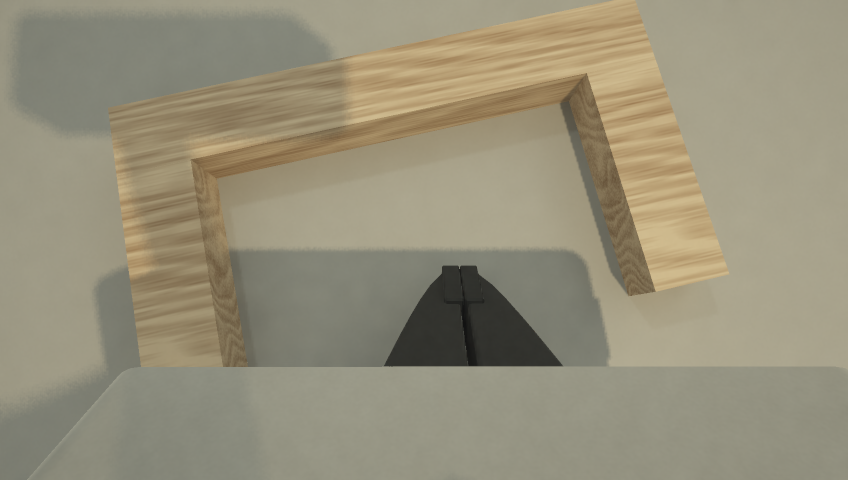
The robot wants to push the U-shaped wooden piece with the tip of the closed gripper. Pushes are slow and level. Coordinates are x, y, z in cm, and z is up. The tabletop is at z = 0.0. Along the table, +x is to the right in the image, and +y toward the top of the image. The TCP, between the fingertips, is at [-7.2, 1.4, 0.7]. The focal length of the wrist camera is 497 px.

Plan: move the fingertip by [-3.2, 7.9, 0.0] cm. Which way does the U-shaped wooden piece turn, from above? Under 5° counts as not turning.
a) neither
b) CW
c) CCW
a

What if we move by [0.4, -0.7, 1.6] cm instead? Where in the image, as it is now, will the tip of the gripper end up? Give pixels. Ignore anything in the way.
[478, 317]

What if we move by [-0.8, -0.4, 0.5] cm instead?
[432, 305]
